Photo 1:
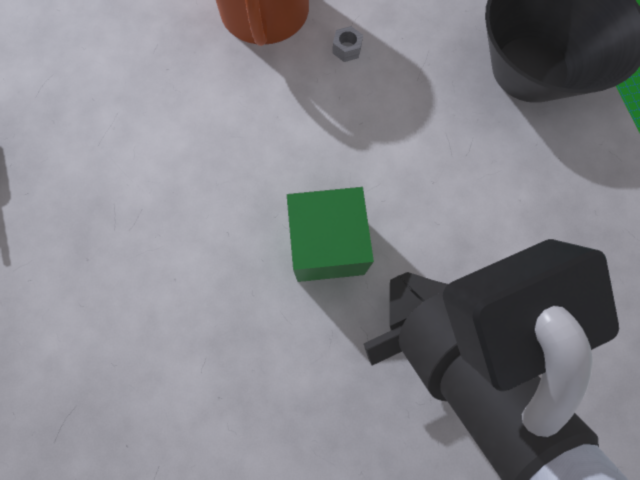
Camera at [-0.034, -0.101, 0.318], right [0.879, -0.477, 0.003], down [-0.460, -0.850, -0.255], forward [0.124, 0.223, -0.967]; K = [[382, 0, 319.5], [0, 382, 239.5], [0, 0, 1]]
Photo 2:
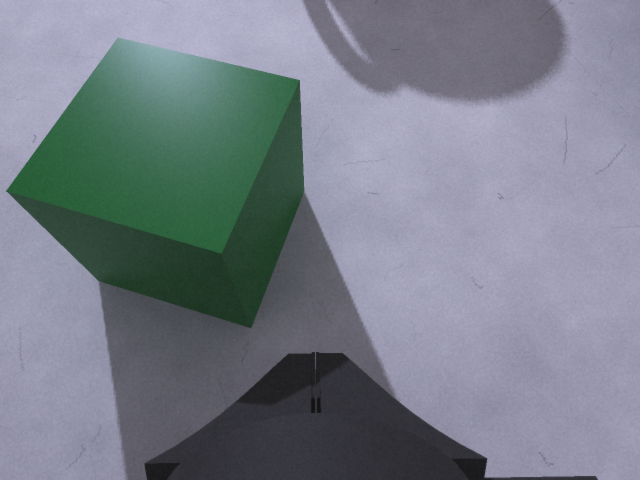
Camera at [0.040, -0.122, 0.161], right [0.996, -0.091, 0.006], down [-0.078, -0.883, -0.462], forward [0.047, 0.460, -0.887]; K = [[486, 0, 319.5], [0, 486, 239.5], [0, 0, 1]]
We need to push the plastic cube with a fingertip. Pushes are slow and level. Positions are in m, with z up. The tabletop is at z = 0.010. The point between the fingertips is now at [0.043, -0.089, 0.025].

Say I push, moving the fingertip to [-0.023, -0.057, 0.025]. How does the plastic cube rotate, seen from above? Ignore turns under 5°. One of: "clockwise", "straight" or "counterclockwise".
straight
